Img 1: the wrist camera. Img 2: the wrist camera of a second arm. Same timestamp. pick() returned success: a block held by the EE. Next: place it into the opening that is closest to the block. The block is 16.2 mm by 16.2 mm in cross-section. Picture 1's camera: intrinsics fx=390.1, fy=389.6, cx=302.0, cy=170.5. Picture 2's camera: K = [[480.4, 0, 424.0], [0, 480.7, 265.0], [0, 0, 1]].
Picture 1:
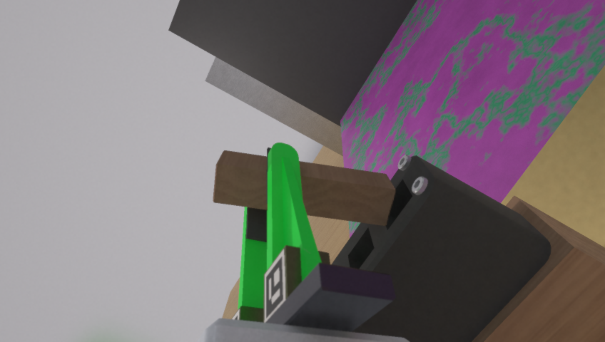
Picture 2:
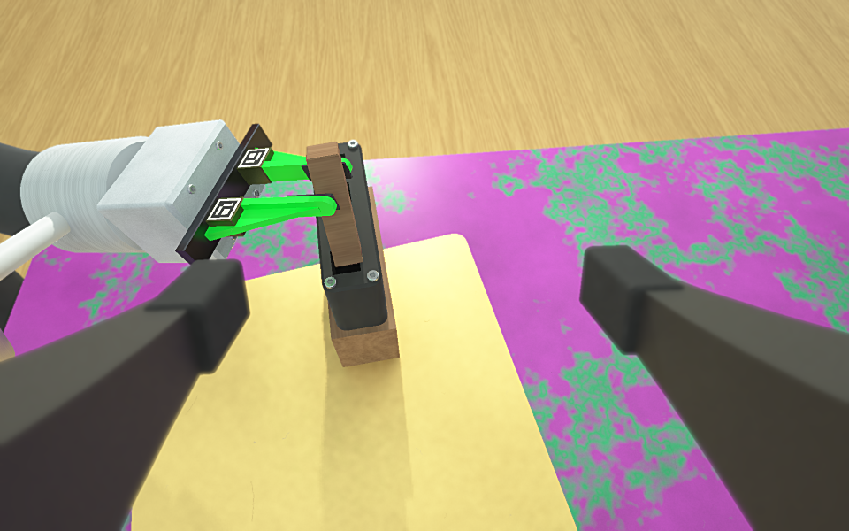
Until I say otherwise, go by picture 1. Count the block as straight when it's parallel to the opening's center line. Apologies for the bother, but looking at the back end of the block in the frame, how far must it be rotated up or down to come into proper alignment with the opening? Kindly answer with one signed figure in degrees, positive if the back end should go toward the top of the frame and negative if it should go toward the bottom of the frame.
+20°
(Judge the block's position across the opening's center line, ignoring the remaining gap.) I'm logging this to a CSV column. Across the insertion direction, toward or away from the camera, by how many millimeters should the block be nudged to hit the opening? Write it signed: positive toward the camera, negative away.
3
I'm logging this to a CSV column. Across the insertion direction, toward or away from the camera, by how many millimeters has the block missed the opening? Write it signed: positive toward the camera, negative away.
-3
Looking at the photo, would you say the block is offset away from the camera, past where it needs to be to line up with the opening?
Yes
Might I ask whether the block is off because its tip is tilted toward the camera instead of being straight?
Yes
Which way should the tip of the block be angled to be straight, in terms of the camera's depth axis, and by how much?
Away from the camera, 4°
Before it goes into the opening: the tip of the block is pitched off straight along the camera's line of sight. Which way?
Toward the lens
